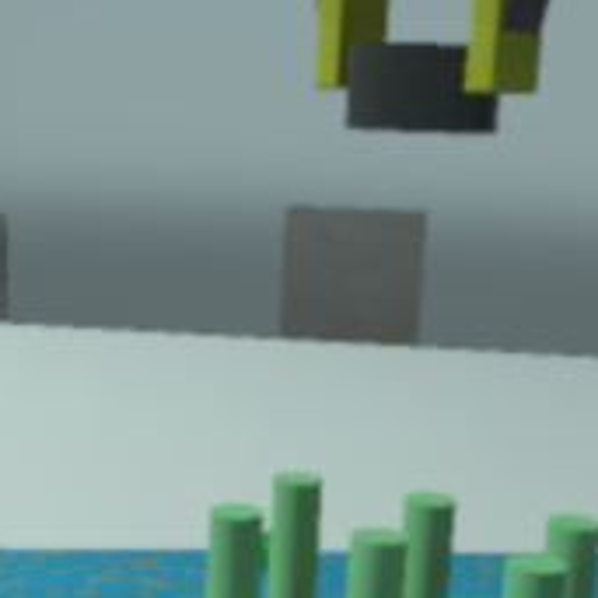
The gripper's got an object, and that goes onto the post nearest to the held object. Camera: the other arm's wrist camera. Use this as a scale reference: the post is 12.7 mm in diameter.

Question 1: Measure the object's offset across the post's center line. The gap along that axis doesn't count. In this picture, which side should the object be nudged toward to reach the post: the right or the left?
It should be nudged toward the left.
